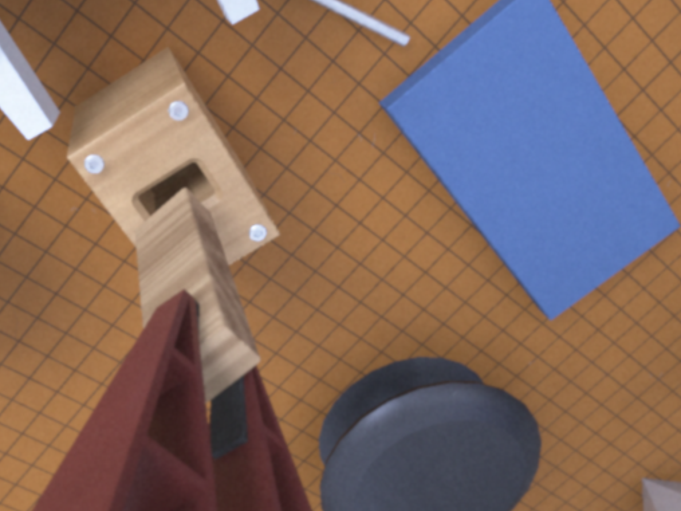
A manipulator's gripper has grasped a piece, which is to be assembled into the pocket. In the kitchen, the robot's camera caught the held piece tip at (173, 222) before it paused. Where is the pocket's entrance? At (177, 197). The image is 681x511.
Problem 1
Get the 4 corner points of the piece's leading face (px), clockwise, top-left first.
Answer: (133, 230), (185, 186), (212, 213), (161, 256)

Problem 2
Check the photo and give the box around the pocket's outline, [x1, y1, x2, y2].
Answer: [136, 162, 217, 231]

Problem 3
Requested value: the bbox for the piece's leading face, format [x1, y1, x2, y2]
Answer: [133, 186, 212, 256]

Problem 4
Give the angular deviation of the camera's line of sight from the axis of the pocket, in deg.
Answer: 24

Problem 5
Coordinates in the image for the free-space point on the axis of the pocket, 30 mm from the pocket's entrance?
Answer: (188, 244)

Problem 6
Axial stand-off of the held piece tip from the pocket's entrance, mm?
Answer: 9.8 mm

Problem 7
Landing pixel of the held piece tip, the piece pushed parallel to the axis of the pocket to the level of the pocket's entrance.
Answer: (170, 208)

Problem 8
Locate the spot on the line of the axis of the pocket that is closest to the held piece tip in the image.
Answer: (180, 211)

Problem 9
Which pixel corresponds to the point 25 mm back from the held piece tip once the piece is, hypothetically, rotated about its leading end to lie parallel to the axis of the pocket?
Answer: (182, 265)

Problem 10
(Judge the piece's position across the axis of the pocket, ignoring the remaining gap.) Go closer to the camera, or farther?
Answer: Closer.

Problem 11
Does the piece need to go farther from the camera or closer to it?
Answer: Closer to the camera, by 2.8 mm.

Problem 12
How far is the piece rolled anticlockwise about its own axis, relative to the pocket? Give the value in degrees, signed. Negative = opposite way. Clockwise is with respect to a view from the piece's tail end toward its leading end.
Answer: 10

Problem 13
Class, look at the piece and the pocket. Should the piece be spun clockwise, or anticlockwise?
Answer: clockwise

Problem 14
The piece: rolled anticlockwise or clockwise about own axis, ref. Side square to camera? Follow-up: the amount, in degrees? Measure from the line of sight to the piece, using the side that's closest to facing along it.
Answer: 31° anticlockwise
